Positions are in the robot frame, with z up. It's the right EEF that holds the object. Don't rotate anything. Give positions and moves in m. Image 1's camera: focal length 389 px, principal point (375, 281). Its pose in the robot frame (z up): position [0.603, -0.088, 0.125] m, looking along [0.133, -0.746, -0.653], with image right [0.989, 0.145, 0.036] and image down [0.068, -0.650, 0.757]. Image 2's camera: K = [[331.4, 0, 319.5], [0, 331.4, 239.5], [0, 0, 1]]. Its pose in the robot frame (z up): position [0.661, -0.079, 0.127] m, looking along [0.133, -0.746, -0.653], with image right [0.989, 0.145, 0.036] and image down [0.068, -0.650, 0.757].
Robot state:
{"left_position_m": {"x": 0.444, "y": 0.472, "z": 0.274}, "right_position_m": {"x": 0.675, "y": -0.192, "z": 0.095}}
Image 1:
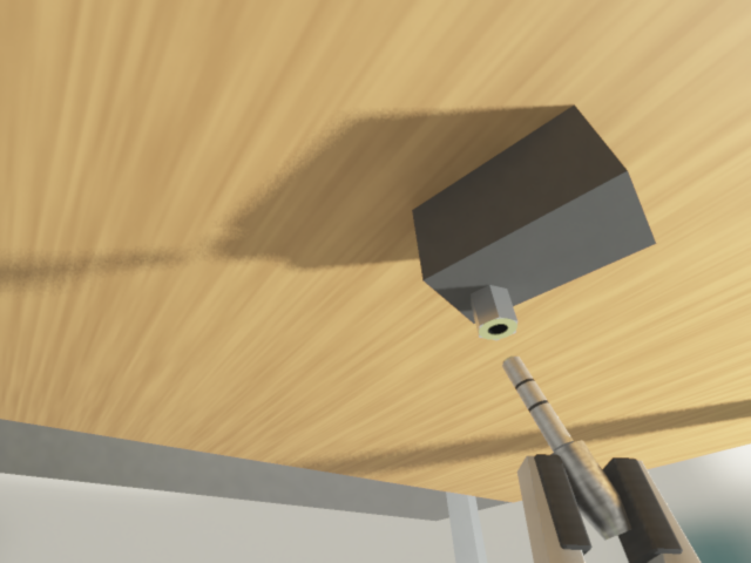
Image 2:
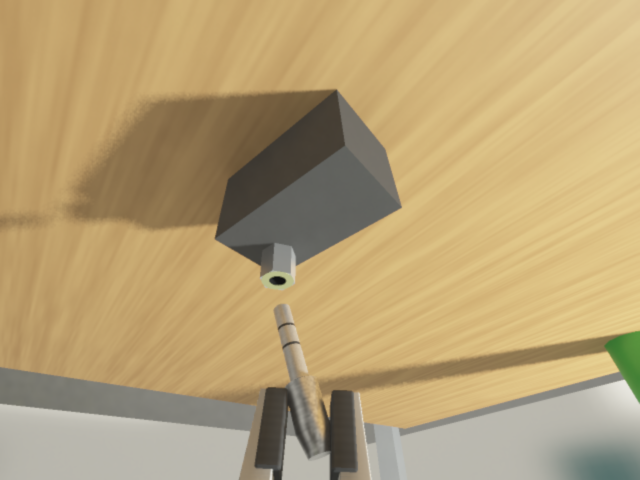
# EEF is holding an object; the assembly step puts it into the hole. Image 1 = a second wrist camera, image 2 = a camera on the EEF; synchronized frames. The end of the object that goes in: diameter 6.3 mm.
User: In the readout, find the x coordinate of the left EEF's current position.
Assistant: 0.444 m
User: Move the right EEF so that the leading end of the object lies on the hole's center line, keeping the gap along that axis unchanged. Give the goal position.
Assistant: {"x": 0.673, "y": -0.190, "z": 0.095}
